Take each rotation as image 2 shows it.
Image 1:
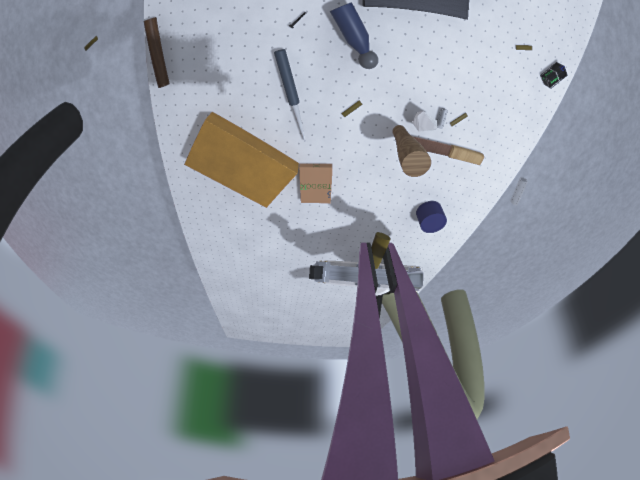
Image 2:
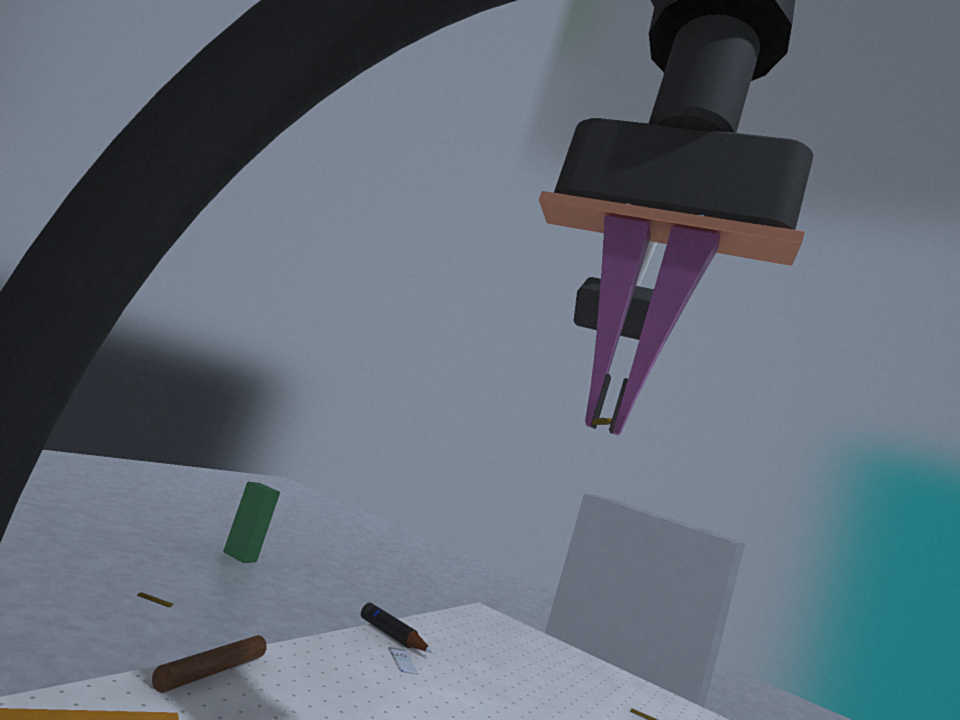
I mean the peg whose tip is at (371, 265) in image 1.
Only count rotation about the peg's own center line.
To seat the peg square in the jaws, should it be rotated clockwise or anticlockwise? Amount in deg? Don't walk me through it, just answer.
26.6° clockwise
